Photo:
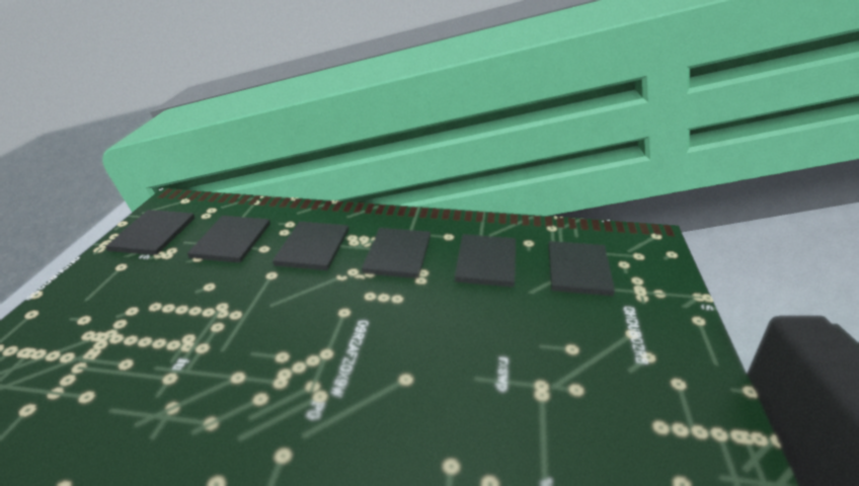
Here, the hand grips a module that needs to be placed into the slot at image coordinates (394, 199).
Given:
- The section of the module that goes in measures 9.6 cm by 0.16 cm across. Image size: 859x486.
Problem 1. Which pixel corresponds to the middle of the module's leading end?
[404, 208]
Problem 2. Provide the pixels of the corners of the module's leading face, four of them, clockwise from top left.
[173, 188], [663, 223], [661, 231], [176, 195]
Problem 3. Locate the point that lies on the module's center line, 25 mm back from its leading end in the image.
[372, 293]
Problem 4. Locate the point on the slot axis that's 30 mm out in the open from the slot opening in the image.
[371, 289]
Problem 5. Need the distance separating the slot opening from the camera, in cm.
10.8 cm
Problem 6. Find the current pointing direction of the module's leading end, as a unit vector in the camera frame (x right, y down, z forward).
[0.15, -0.54, 0.83]
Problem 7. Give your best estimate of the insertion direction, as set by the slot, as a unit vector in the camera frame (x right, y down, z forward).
[0.06, -0.53, 0.84]
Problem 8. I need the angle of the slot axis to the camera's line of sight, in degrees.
29
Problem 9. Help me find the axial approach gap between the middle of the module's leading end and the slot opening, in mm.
9.2
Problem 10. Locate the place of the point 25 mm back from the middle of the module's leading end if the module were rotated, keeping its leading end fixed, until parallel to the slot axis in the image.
[387, 291]
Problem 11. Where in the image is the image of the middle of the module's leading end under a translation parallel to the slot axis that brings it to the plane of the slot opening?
[409, 186]
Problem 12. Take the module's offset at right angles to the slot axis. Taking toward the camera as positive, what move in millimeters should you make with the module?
-3.6 mm
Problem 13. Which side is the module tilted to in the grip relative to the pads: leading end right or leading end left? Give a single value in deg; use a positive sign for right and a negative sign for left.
9
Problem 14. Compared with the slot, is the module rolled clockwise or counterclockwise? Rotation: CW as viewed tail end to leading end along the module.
clockwise
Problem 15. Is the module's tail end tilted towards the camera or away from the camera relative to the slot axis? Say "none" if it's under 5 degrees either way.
none
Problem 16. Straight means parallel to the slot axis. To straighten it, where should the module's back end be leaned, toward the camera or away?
It should be leaned toward the camera.
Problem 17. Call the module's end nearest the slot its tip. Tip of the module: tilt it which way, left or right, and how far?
5° to the left
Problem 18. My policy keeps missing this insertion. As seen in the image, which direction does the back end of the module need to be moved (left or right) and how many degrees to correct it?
Right, 5 degrees
